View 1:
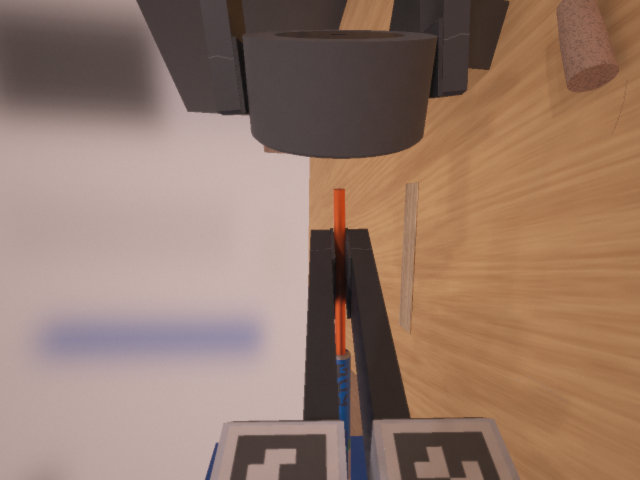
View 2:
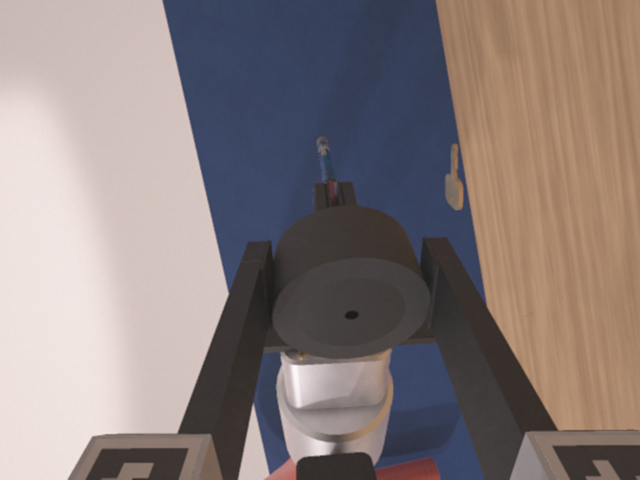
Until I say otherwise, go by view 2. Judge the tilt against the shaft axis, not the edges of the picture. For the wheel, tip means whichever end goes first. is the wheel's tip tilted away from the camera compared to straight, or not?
no
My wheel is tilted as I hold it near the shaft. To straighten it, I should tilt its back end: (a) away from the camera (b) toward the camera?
b
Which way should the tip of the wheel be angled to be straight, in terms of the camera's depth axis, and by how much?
Away from the camera, 13°
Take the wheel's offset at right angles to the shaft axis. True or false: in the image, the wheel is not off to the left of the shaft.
False
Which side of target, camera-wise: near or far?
Far.
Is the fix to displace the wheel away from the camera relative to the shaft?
No
